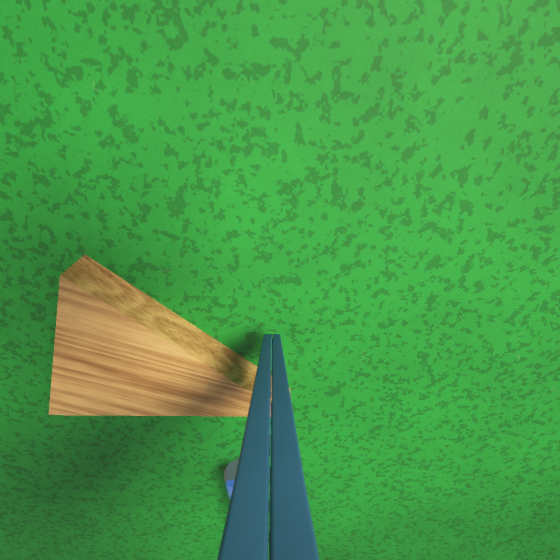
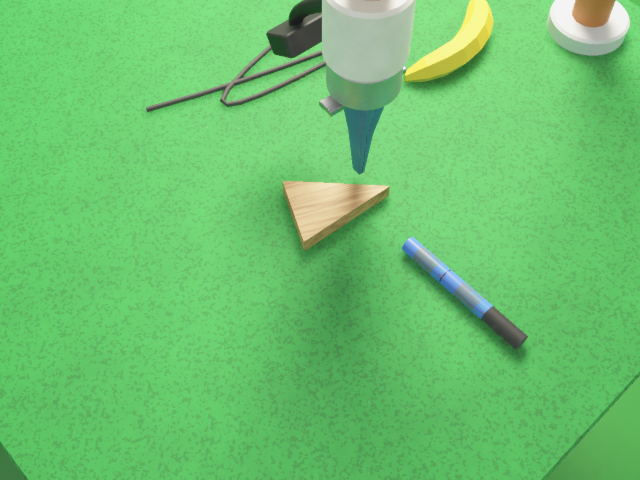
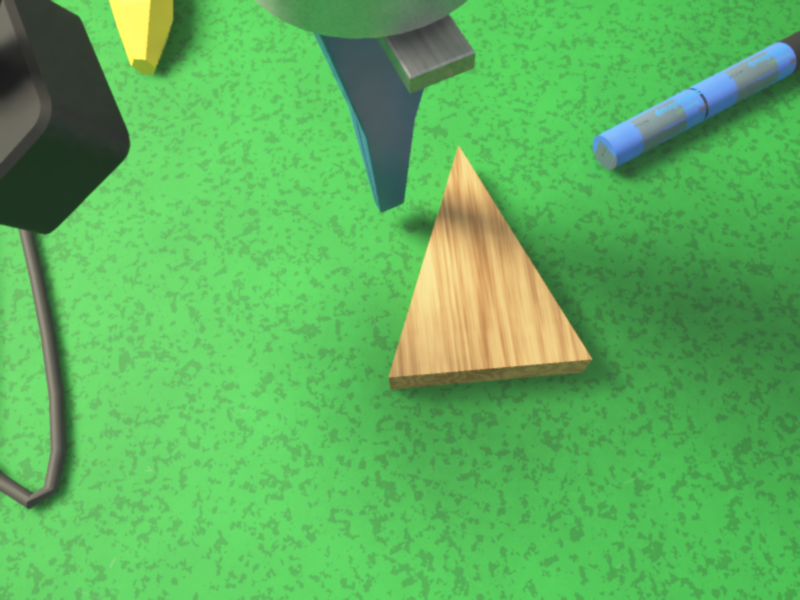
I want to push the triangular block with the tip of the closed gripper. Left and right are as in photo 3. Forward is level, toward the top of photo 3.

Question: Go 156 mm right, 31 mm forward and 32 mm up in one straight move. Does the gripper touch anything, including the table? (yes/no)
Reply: yes
